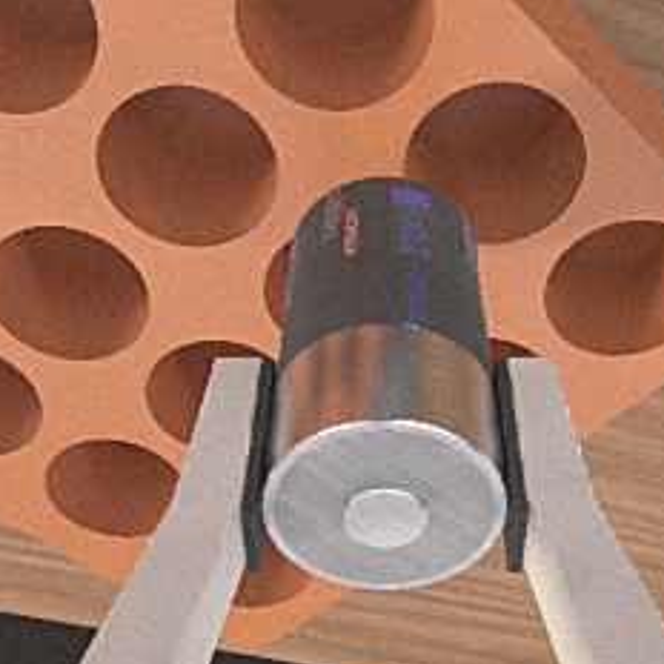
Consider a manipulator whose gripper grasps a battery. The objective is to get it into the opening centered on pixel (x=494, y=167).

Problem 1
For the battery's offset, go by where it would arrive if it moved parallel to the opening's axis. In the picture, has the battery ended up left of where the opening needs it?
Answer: Yes
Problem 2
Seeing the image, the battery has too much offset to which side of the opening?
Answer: The left
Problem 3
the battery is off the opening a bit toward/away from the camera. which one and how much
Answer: away, 5 mm
